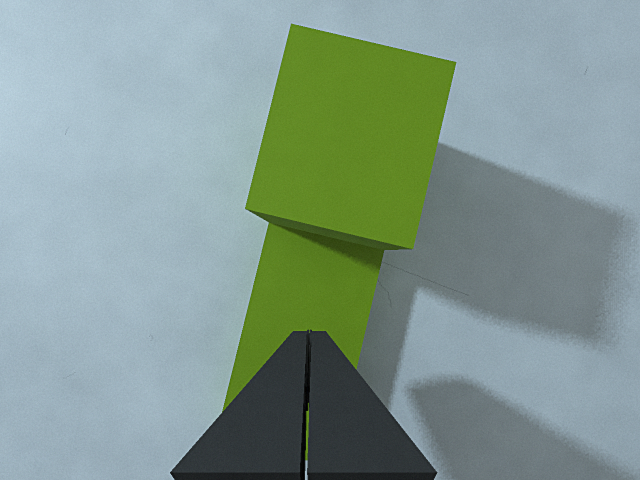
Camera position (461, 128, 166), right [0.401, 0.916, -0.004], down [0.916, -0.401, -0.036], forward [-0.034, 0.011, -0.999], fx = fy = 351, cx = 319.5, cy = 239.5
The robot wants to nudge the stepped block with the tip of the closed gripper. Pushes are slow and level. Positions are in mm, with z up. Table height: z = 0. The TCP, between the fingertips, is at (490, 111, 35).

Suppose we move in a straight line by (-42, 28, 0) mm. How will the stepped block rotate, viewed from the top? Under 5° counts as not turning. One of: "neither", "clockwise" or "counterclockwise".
neither

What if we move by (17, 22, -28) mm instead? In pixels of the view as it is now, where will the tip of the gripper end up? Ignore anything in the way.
(370, 342)

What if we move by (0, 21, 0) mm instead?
(362, 319)

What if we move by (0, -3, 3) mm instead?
(302, 348)

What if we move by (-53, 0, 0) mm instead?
(253, 211)

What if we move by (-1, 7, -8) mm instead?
(327, 328)

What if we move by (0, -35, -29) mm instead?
(240, 357)

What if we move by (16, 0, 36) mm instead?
(329, 432)
